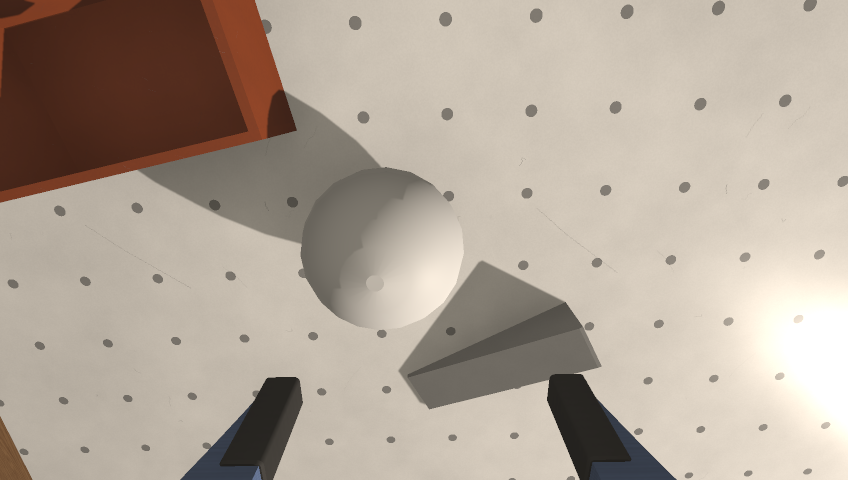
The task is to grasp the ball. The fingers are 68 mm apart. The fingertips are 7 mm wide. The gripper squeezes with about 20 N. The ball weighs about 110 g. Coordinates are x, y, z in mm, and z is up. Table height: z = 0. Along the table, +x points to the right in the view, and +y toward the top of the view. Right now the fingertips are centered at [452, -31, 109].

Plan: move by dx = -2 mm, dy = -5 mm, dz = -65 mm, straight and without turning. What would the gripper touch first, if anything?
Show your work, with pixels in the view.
Path of the gripper's tip: [424, 389] to [419, 295]
Height above the table: 109 mm to 44 mm
After 49 mm, a finger hits the ball at [332, 304].
Answer: The ball
